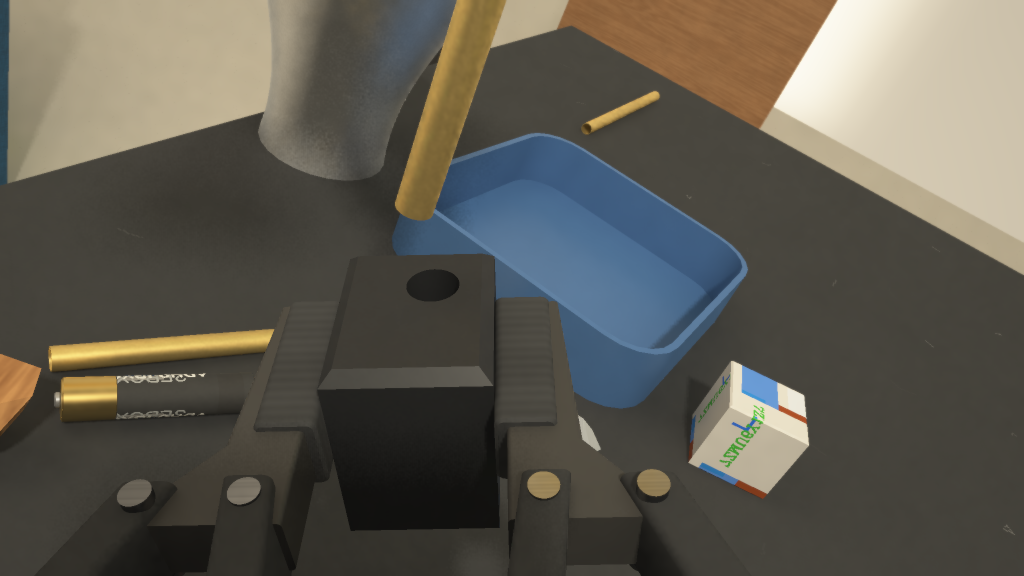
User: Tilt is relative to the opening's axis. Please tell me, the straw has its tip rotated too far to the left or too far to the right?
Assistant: Too far to the left.
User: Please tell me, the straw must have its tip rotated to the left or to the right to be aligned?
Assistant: To the right.
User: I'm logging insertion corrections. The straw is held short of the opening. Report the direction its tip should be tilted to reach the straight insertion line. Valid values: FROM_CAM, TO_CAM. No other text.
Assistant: TO_CAM
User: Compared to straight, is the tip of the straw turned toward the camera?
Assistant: No
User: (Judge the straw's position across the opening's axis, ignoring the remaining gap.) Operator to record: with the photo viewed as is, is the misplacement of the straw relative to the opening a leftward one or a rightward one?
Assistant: Leftward
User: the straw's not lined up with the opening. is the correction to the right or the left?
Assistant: to the right
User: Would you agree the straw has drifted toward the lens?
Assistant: No
